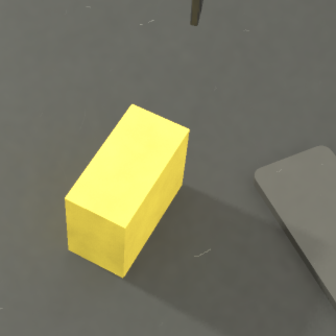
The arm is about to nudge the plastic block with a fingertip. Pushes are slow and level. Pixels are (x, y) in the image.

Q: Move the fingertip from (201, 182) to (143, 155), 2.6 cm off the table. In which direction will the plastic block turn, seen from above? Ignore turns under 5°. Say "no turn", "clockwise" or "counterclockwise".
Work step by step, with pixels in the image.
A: In the image, it goes mostly left.
The center of mass is at (127, 190). Projected to the push's height, it's at (127, 197).
The push's line passes above the center of mass.
Pushing left, above the center of mass, turns it counterclockwise.
Answer: counterclockwise
